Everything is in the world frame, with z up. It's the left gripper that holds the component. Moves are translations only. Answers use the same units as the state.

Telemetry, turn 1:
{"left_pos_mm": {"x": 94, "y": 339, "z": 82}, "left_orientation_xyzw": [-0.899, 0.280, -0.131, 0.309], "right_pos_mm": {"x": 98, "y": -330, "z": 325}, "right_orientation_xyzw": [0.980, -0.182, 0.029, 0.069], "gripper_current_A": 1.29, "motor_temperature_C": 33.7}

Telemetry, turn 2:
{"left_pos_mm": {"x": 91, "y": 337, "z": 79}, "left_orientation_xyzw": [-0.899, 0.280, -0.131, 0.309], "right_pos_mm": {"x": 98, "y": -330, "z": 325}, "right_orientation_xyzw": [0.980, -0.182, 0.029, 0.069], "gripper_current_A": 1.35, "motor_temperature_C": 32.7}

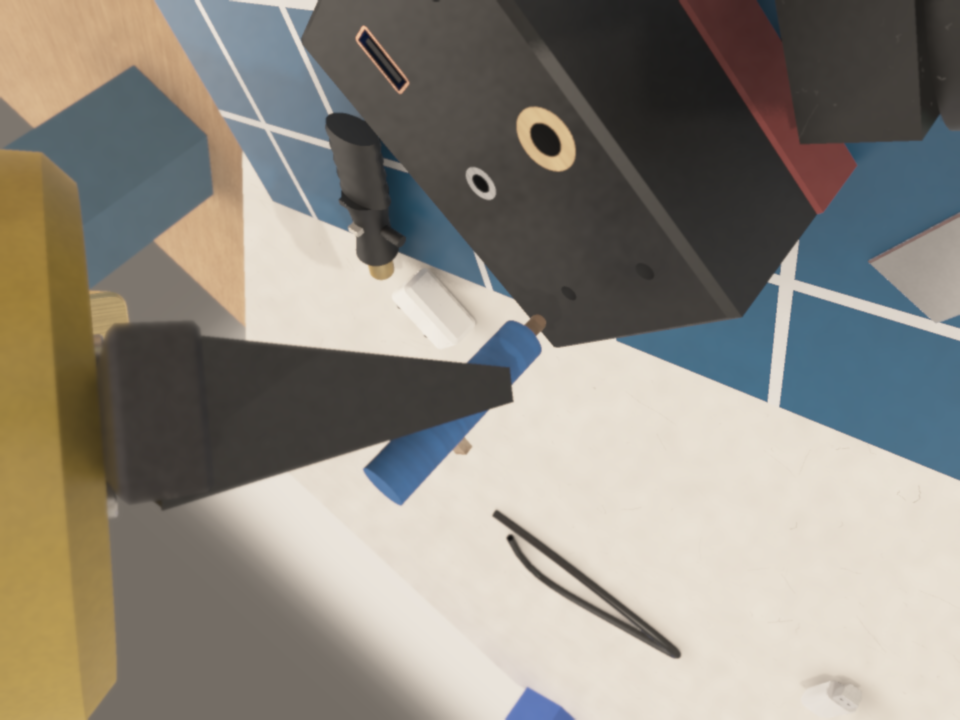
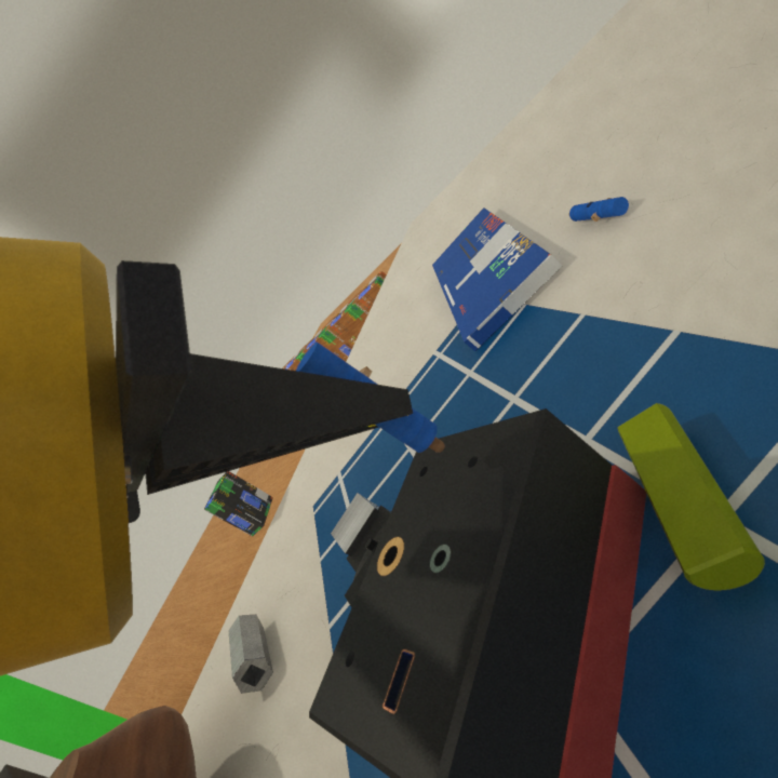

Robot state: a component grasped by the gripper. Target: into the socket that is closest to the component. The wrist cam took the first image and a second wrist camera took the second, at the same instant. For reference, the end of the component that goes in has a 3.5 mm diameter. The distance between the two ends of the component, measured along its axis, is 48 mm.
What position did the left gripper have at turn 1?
{"x": 94, "y": 339, "z": 82}
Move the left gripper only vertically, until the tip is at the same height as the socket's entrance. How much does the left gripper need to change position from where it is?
{"x": 0, "y": 0, "z": -11}
